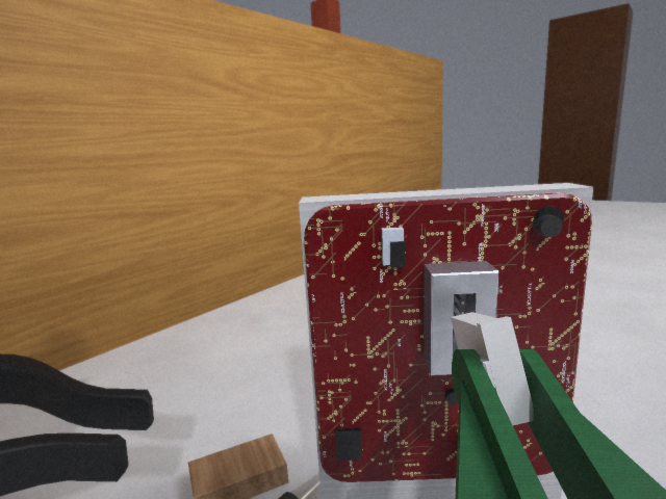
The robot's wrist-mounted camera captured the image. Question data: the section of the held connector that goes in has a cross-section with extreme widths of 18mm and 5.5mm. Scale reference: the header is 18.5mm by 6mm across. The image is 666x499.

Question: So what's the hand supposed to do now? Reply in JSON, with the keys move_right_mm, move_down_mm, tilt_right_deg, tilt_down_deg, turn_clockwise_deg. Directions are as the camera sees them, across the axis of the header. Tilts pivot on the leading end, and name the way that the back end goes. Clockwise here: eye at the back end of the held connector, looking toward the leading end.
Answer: {"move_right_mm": 2.4, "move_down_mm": -0.6, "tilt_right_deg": 0, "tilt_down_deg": 18, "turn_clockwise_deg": 10}
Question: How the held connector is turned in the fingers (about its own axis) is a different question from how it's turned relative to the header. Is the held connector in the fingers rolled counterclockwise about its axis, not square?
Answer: yes
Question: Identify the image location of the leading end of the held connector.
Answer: (470, 351)
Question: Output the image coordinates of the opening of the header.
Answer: (464, 325)
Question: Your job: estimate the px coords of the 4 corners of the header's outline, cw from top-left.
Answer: (453, 294), (476, 293), (473, 355), (452, 356)
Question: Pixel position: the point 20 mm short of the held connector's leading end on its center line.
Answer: (504, 369)
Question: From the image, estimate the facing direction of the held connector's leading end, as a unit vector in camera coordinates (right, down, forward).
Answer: [0.01, 0.07, 1.00]
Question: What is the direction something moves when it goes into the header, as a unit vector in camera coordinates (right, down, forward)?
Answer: [0.01, -0.25, 0.97]
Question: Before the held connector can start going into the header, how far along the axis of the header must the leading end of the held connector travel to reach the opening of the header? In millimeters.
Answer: 13.0 mm
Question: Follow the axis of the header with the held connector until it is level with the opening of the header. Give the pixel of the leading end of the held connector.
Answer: (455, 327)
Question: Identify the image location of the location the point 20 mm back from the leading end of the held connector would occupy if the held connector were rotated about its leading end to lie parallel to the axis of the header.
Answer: (502, 401)
